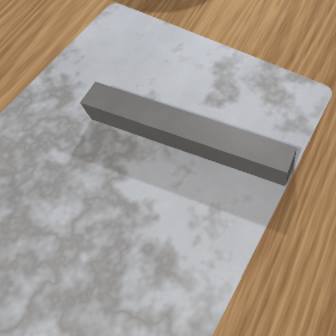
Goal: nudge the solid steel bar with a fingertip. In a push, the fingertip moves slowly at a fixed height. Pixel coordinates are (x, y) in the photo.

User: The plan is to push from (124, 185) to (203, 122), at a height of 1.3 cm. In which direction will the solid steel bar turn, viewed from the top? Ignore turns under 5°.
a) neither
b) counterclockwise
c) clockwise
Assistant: a
